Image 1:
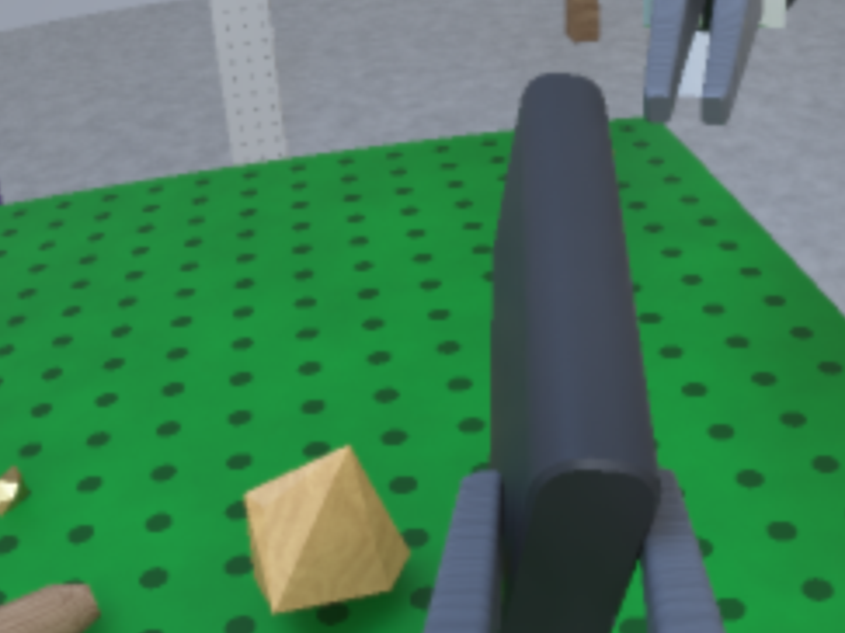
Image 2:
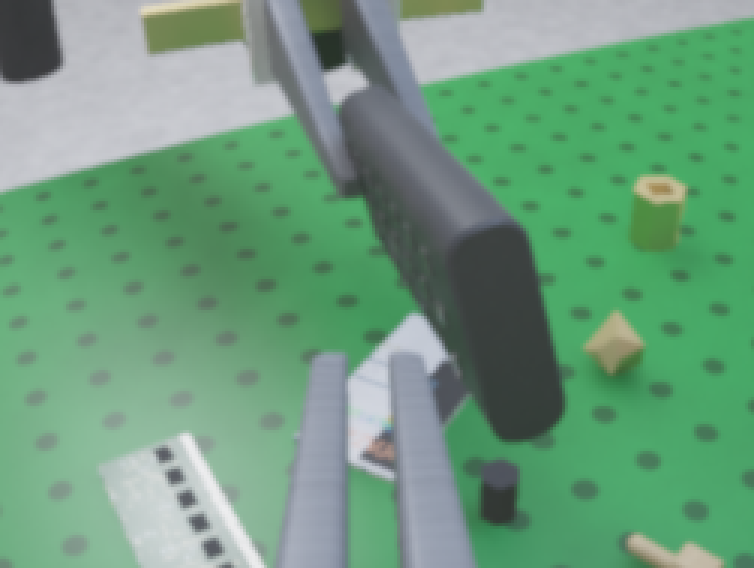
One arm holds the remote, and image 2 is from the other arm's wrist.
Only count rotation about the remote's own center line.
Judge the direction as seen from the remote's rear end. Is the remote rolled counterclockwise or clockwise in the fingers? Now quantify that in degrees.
clockwise, 12 degrees
